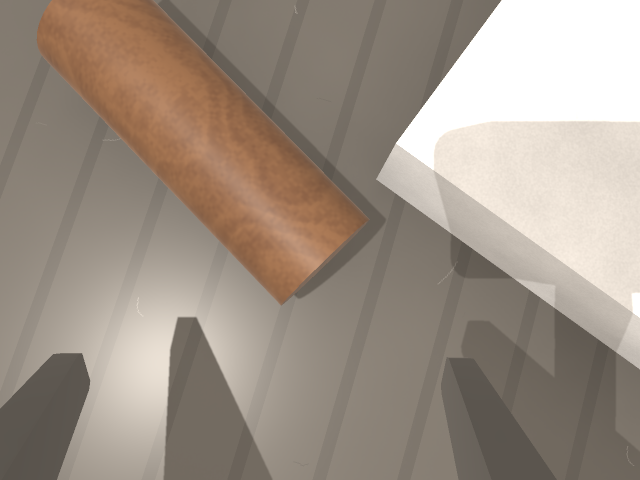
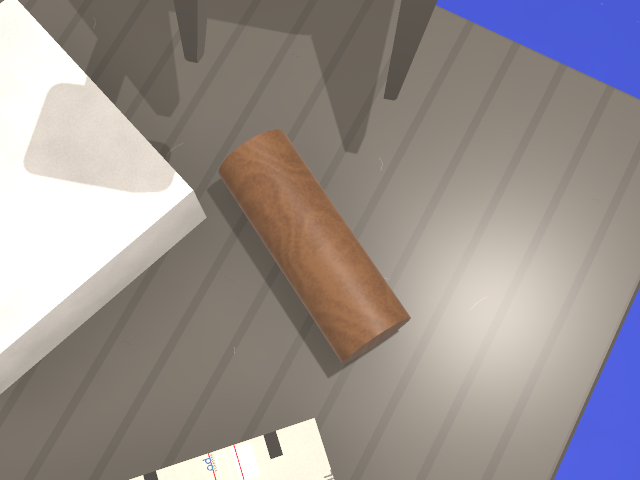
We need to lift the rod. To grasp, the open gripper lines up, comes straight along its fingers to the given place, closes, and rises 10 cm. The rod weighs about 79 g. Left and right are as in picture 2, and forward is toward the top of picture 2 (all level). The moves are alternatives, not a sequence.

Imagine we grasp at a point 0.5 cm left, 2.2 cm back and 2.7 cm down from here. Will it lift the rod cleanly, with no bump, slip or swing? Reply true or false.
false

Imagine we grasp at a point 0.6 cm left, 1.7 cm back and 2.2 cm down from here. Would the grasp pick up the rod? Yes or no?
No

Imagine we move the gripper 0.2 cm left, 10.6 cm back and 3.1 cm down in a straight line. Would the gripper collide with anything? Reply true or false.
true

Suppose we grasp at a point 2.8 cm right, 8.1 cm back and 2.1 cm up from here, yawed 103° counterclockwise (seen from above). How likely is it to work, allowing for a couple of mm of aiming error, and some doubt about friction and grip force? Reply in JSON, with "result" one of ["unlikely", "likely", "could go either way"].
{"result": "unlikely"}

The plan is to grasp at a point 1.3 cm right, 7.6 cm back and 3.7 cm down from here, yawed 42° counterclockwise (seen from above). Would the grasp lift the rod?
Yes.

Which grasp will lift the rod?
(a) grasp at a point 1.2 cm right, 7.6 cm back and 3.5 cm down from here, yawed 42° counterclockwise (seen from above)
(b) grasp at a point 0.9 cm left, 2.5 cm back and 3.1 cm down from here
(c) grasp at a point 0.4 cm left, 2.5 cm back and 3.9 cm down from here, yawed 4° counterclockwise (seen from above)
(a)

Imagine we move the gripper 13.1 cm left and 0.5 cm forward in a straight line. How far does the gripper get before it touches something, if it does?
All the way

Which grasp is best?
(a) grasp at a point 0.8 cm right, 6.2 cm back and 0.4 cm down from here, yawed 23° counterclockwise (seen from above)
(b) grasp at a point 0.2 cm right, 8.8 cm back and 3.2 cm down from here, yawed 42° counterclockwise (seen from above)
(b)

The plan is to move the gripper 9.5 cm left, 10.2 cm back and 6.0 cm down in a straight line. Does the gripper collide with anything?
Yes.
